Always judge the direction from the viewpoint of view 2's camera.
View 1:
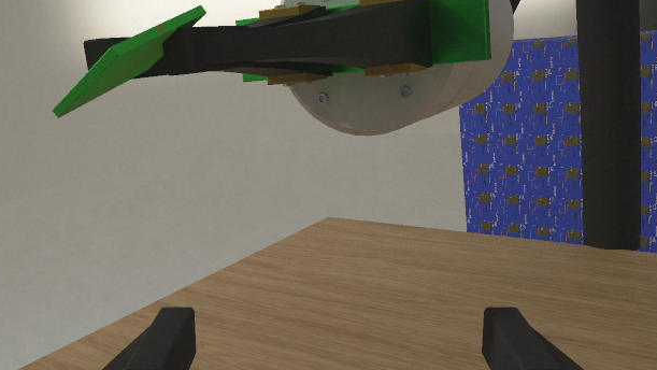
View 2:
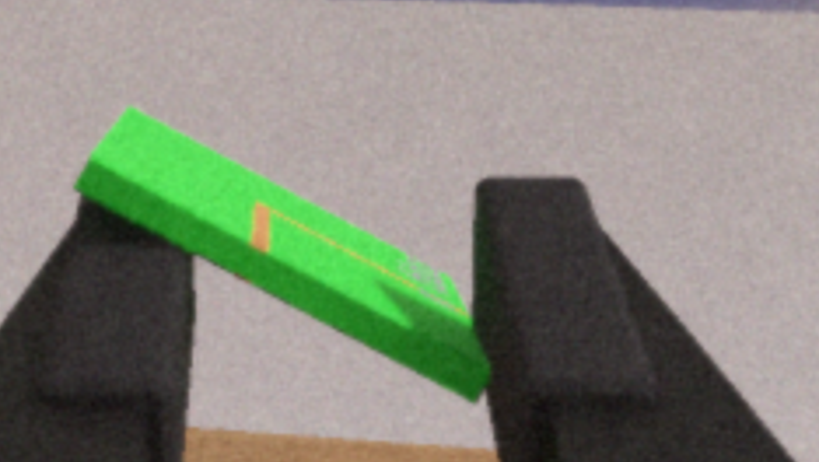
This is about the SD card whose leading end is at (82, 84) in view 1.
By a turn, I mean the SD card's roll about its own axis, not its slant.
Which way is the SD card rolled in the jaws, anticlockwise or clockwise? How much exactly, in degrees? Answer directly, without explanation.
28.1° clockwise
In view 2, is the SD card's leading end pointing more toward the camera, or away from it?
away
